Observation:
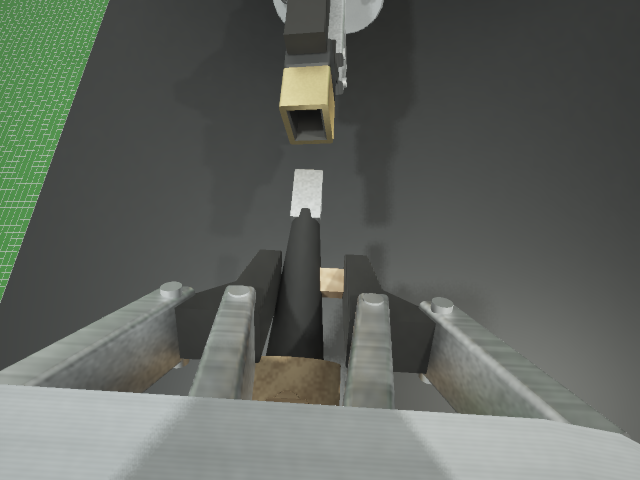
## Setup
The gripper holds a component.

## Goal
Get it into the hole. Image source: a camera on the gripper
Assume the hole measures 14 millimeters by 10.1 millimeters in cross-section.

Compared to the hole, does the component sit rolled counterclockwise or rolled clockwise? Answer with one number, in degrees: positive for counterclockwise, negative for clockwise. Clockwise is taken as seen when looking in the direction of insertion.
-7
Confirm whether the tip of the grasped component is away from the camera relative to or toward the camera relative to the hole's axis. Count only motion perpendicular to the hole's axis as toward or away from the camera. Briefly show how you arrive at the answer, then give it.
Tip at [309, 180], hole at [307, 125]
Gap along the axis ≈ 15.2 mm
Pushed straight in, it lands at [312, 143]
Its miss has a component of 17.2 px away from the camera
Scale that way ≈ 1.82 px/mm
Offset = 17.2 / 1.82 = 9.5 mm
Final answer: away
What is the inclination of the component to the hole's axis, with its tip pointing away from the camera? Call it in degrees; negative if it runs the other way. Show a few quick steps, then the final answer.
If it were straight, the component would be seen about 59° from end-on
It's seen about 56° from end-on
Its back end leans 59 - 56 = 3° toward the camera, so its tip points away from the camera
Final answer: 3
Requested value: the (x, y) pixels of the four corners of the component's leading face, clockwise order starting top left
[295, 168], [322, 170], [321, 190], [297, 189]
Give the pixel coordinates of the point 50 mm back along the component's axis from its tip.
[297, 325]
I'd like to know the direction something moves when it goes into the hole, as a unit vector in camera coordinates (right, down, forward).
[0.05, -0.93, 0.37]
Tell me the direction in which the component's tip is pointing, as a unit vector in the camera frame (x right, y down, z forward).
[0.06, -0.91, 0.41]
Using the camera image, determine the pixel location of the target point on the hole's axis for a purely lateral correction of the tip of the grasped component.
[304, 164]
